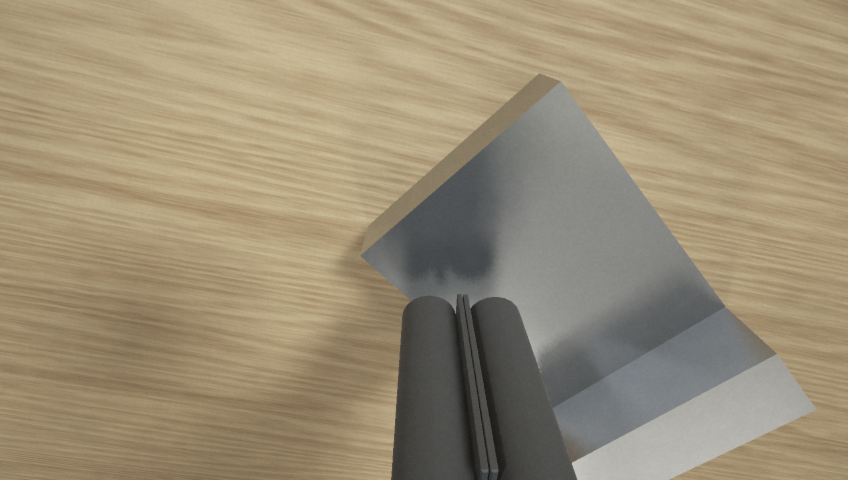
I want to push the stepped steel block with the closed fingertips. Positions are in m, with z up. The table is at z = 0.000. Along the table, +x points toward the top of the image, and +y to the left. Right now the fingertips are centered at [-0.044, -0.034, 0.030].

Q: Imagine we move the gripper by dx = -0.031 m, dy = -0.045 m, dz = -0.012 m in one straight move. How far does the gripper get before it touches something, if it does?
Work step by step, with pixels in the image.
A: Path of the gripper's tip: [459, 336] to [605, 391]
Height above the table: 0.030 m to 0.018 m
After 0.037 m, a finger hits the stepped steel block at [611, 443].
Answer: About 0.037 m

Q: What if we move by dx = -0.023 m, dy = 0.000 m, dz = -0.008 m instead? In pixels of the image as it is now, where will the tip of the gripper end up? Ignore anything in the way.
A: [453, 380]

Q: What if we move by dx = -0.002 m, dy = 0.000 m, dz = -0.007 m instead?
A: [455, 326]

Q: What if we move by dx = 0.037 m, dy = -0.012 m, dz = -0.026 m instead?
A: [505, 148]

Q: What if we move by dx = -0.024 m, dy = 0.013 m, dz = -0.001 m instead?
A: [404, 406]

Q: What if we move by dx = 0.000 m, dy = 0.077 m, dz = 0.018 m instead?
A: [64, 400]
